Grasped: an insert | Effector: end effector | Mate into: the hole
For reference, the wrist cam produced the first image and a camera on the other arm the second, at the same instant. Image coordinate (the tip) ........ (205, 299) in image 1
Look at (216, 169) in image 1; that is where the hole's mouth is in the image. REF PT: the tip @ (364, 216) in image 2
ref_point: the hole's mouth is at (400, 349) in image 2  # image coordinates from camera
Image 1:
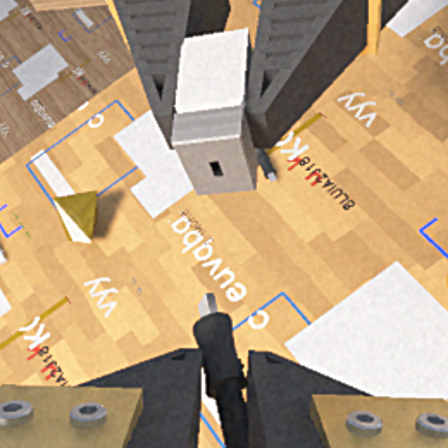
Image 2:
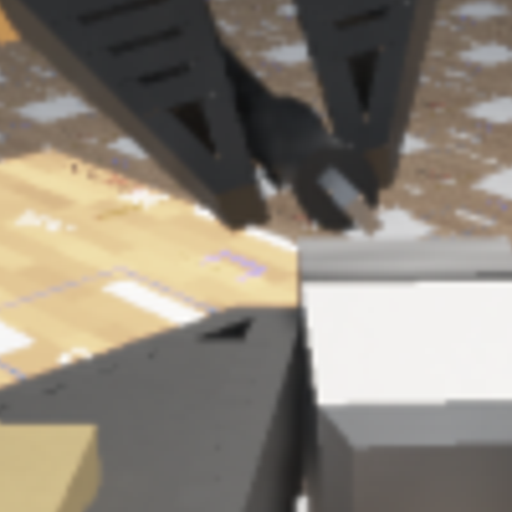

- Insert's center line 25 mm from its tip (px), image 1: (232, 413)
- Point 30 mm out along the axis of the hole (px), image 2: (364, 216)
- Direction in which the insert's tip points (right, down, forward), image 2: [0.43, 0.52, -0.74]
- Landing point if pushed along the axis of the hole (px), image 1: (216, 169)

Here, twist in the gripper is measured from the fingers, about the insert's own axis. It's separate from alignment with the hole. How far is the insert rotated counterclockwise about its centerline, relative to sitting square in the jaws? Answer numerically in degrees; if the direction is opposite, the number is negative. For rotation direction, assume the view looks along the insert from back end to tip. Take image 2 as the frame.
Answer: -22

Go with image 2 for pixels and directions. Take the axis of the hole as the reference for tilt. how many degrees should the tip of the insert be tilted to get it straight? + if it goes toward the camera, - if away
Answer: +11°

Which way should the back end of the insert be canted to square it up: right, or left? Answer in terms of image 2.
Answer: It should be canted right.

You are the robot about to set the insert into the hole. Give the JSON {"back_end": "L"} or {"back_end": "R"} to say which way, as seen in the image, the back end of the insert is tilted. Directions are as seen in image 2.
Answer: {"back_end": "L"}

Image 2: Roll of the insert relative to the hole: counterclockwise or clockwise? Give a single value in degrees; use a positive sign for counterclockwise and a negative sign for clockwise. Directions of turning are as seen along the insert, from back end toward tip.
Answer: -39

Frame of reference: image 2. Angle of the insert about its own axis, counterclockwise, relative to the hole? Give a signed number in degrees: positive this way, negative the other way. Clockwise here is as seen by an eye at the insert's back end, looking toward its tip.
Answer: -39
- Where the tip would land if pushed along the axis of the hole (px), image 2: (400, 350)
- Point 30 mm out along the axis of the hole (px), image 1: (205, 298)
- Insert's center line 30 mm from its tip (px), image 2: (253, 102)

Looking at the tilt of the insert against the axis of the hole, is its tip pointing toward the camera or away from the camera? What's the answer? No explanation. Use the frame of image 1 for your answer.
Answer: Away

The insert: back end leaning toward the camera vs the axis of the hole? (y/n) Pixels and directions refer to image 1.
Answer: Yes
